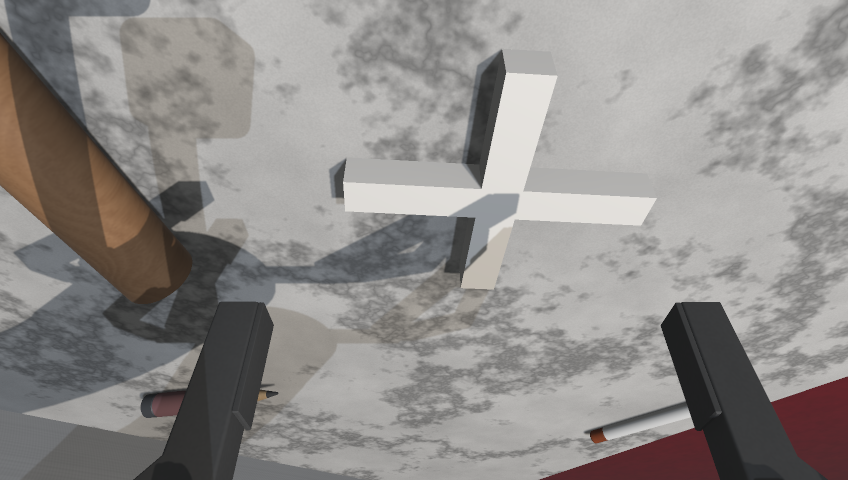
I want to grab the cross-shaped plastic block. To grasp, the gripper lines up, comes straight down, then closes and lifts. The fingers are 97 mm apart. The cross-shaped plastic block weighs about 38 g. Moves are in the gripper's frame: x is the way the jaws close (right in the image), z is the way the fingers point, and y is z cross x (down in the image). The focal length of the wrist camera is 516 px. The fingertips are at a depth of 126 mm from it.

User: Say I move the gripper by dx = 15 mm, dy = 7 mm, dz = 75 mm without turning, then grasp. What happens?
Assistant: It's held firmly, and lifts cleanly.

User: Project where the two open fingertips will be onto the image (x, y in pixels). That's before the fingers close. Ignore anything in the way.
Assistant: (359, 139) and (638, 139)

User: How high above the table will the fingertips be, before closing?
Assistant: 4 mm
